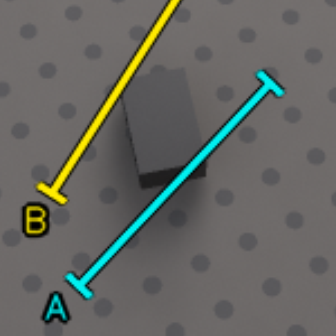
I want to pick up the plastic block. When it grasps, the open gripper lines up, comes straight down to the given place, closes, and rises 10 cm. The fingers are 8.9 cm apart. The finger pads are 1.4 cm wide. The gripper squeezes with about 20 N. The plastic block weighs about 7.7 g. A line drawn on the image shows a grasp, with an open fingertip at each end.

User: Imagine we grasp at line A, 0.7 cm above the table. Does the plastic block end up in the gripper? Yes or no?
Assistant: No
